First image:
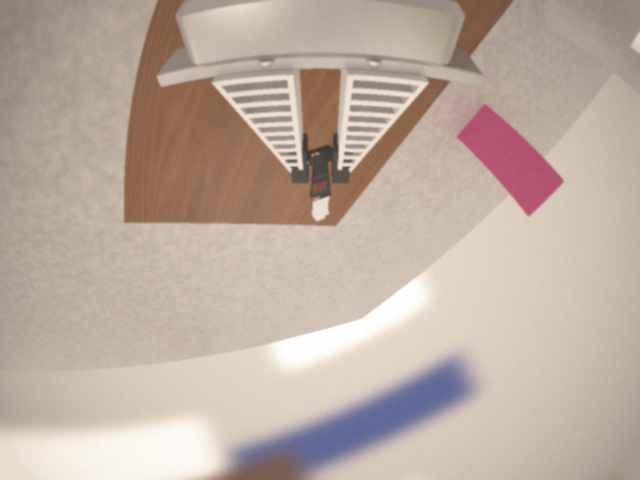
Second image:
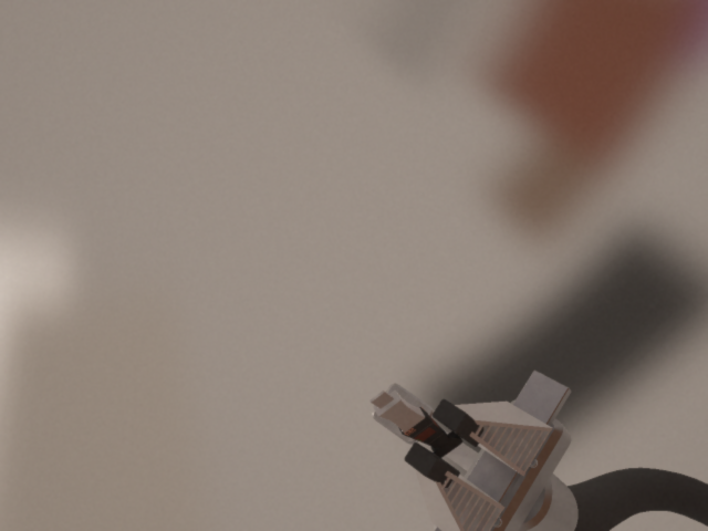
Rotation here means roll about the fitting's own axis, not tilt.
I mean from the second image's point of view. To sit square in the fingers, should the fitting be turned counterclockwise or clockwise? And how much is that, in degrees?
23 deg counterclockwise
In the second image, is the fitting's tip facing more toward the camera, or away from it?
Toward
